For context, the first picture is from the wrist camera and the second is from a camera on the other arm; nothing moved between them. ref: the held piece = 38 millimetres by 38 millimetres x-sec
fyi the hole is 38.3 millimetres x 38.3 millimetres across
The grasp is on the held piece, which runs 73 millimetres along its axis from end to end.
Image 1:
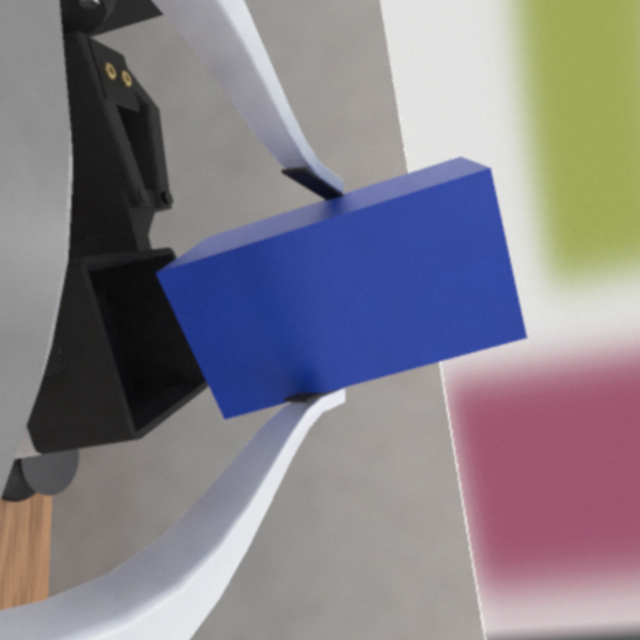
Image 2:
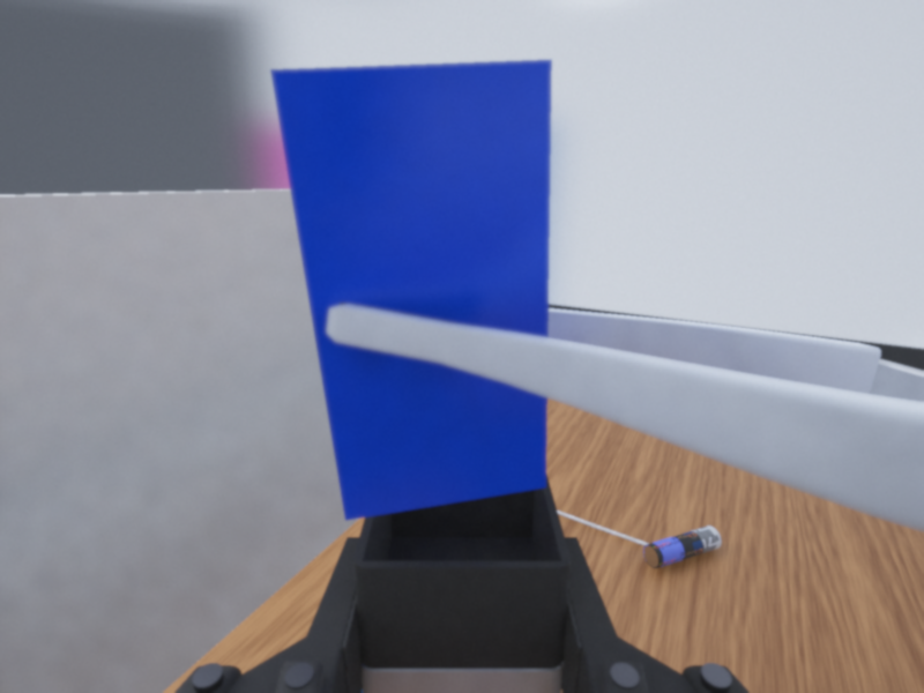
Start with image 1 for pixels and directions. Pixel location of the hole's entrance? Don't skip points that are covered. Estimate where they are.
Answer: x=156, y=333

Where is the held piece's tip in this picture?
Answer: x=215, y=320

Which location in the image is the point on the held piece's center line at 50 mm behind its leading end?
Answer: x=399, y=266

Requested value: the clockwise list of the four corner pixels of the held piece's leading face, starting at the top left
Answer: x=155, y=273, x=208, y=237, x=257, y=354, x=224, y=419

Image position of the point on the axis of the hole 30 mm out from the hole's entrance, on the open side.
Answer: x=267, y=311

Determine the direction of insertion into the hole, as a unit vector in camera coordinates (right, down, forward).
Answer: [-0.97, 0.17, 0.16]

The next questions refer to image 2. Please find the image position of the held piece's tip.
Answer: x=434, y=448

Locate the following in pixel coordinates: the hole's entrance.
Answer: x=461, y=503

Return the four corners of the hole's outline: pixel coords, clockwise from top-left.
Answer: x=388, y=460, x=535, y=460, x=561, y=561, x=362, y=561

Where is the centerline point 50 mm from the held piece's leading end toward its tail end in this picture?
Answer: x=415, y=216

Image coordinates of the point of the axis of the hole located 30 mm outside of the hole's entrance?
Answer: x=461, y=378

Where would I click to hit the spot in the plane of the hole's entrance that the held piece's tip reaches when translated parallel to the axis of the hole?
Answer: x=435, y=502

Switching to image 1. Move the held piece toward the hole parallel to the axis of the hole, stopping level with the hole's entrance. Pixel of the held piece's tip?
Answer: x=168, y=329

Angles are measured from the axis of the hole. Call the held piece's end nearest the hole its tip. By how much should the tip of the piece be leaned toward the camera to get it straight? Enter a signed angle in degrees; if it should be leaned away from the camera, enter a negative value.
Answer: -2.2°

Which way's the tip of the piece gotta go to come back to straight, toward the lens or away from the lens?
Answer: Away

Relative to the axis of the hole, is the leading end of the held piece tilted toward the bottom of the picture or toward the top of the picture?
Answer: down

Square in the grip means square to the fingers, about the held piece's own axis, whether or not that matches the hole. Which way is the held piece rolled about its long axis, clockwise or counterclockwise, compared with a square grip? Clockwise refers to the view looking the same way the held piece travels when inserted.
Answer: counterclockwise

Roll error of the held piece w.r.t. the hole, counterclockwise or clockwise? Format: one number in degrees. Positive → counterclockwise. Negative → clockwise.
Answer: 10.7

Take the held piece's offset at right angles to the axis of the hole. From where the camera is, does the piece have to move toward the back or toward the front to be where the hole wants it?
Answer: front
